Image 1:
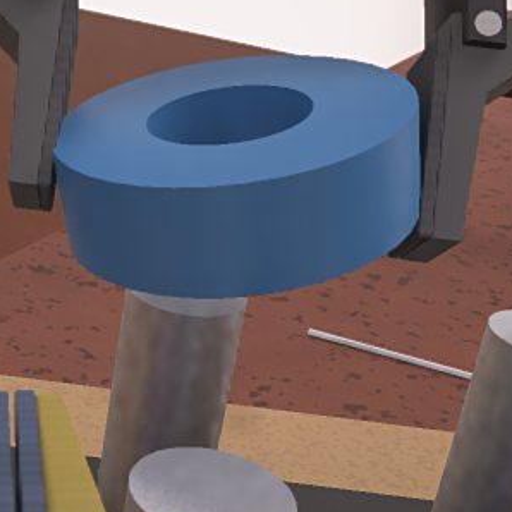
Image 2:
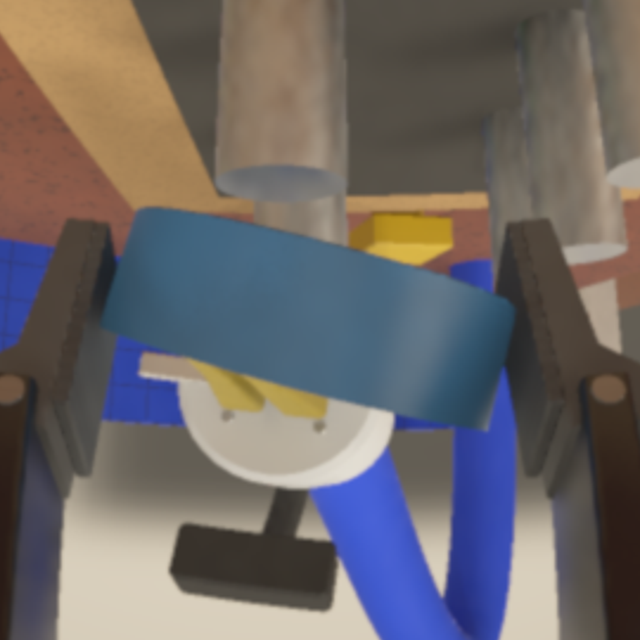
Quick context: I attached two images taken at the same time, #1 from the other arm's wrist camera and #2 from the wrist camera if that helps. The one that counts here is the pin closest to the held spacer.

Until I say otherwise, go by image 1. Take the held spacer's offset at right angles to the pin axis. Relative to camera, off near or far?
Far
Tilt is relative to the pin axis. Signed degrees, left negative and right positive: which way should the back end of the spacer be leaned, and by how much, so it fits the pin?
+15°
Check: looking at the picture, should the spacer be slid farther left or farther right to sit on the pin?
Farther left
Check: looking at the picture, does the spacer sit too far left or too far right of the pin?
Too far right
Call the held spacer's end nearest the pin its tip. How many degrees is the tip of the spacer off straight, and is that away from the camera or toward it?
7°, away from the camera
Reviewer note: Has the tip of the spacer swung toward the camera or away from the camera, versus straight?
The tip has swung 7° away from the camera.
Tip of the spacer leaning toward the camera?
No
